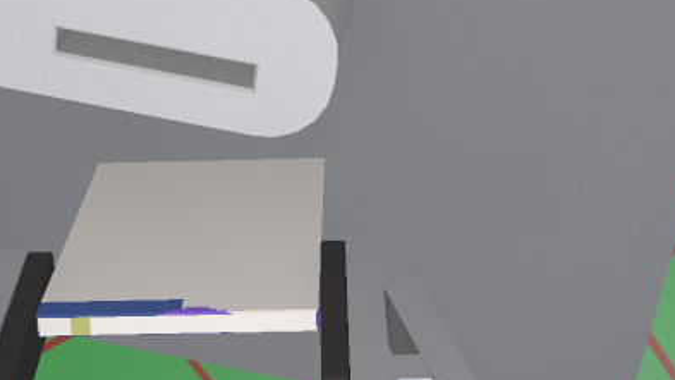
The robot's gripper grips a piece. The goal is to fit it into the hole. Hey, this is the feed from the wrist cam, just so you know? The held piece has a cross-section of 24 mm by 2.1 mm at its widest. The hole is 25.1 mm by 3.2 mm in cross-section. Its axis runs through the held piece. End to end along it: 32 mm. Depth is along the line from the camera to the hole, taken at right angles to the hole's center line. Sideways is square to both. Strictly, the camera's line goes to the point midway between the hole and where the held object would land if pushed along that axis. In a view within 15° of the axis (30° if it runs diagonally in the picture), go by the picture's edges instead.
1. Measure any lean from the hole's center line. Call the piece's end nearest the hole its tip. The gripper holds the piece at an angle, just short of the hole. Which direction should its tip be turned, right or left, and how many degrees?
Right, 4.5 degrees

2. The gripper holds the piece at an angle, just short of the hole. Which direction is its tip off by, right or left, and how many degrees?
Left, 4.5 degrees

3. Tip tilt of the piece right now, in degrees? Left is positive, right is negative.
+4.5°

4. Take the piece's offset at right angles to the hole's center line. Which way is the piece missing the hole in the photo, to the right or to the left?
It's missing it to the right.

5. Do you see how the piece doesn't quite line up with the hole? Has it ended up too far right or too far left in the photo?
It's ended up too far right.

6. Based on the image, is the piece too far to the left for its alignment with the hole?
No

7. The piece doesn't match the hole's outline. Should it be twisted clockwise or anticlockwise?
clockwise

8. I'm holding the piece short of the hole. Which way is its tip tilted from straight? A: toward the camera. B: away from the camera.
B

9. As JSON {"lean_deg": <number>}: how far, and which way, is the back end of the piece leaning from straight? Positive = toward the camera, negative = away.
{"lean_deg": 6.9}

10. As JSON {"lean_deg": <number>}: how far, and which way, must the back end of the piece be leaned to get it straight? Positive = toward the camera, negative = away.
{"lean_deg": -6.9}
